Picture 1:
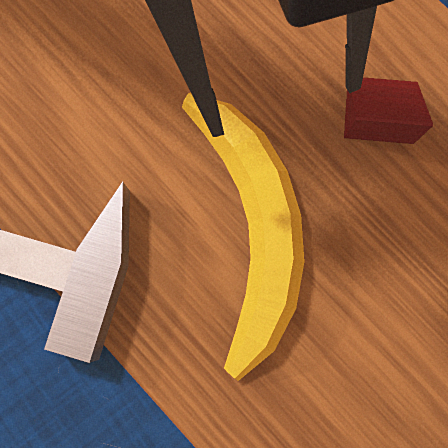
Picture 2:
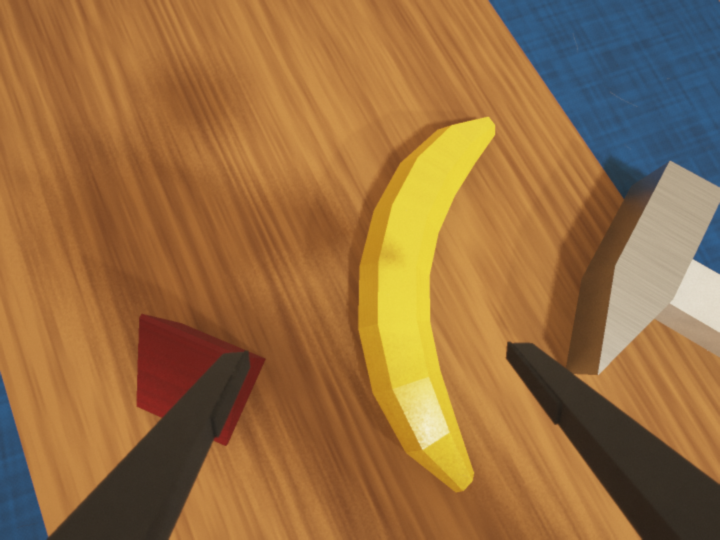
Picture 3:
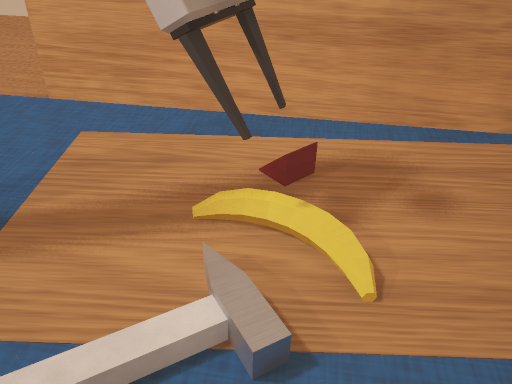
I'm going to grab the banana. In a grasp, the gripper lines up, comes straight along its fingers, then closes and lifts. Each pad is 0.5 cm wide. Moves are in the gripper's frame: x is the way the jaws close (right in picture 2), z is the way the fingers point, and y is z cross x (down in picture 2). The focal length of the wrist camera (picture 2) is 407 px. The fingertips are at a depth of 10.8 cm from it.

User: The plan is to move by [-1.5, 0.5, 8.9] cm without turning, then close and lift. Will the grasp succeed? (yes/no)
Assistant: no

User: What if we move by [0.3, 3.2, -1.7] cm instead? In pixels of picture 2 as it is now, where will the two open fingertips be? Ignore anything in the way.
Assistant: [260, 511] and [535, 500]
